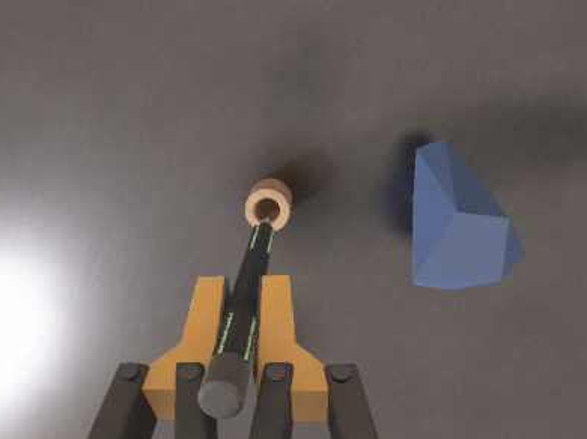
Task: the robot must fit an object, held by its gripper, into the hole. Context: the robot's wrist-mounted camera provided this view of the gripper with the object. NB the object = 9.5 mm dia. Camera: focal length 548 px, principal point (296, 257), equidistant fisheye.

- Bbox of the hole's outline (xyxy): [254, 198, 280, 223]
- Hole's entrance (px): (267, 210)
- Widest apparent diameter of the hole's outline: 26 px
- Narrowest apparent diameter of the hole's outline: 25 px
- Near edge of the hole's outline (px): (270, 198)
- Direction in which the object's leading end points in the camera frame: [0.02, -0.33, 0.94]
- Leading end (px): (267, 218)
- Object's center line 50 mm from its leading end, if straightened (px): (257, 256)
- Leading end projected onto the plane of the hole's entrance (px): (269, 210)

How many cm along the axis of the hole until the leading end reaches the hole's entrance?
Unclear at this size: probably 0.00 to 2.40 cm. A closer look would help.
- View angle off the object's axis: 16°
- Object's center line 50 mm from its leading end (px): (257, 256)
